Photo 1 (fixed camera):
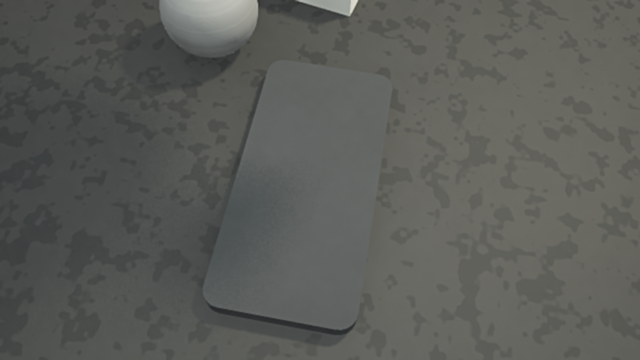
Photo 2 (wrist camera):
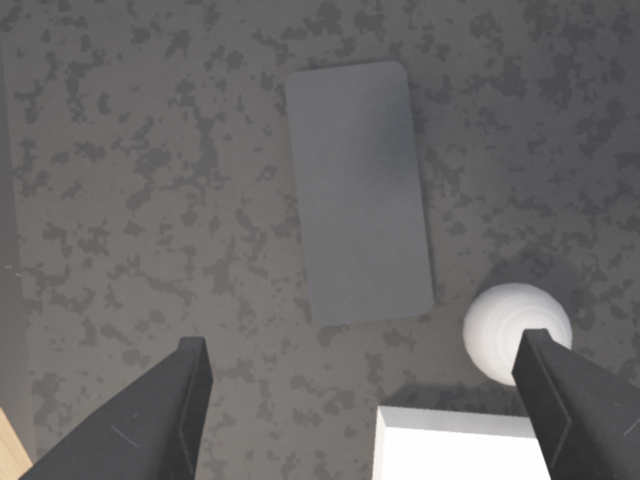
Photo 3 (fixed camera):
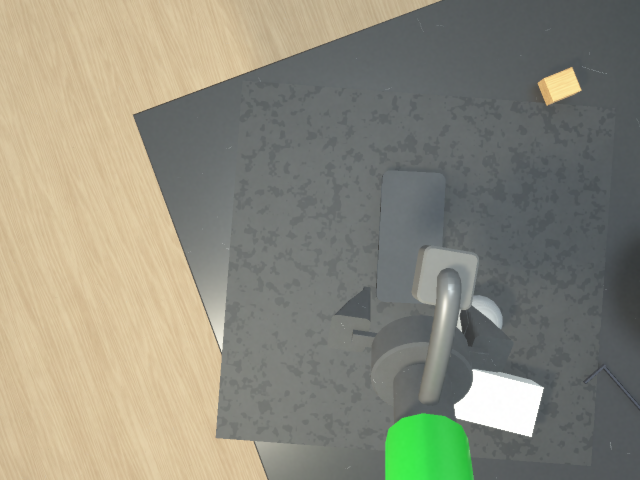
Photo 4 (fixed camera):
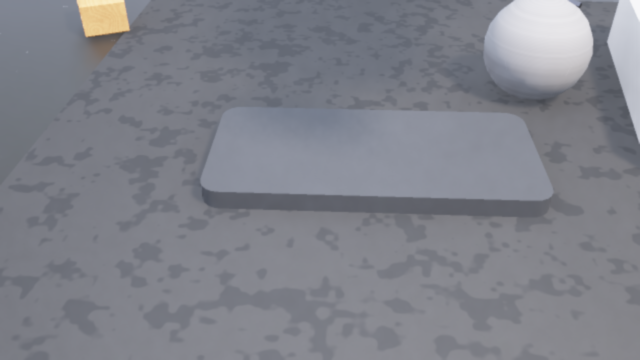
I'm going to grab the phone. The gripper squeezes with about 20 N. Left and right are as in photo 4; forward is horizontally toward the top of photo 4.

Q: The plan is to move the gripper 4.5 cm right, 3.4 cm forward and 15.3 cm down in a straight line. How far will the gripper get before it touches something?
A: About 12.8 cm
